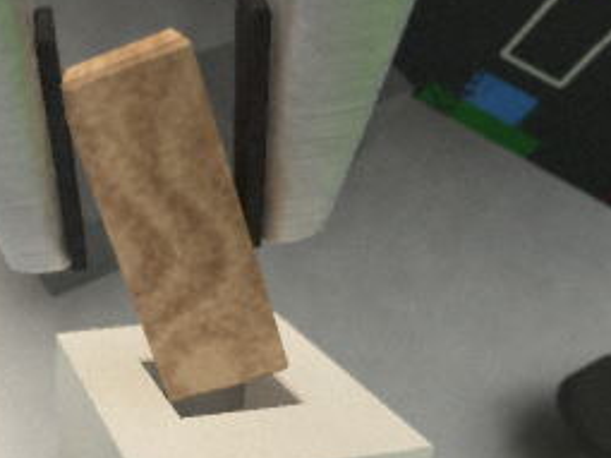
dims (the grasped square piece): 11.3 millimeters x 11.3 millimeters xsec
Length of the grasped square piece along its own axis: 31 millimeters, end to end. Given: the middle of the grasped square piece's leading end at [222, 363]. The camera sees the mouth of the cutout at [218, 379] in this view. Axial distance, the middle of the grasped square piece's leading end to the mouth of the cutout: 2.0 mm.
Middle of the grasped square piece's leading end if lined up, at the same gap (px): [219, 362]

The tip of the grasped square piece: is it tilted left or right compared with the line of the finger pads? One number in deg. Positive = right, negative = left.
13

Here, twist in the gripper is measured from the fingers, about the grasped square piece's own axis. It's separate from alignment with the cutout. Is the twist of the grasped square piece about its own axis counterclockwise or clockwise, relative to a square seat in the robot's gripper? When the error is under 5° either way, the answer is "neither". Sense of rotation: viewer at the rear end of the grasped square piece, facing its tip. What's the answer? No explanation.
neither

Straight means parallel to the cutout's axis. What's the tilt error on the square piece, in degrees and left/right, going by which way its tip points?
20° right

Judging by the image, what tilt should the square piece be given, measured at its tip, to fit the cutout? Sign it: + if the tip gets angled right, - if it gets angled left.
-20°

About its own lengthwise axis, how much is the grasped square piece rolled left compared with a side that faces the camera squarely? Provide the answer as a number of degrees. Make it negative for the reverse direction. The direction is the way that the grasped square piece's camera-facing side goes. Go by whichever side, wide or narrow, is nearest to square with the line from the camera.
1

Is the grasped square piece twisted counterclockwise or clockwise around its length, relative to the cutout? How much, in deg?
15° clockwise

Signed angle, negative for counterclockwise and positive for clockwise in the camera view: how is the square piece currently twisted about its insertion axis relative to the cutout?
15°
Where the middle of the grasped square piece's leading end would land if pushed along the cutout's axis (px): [221, 380]
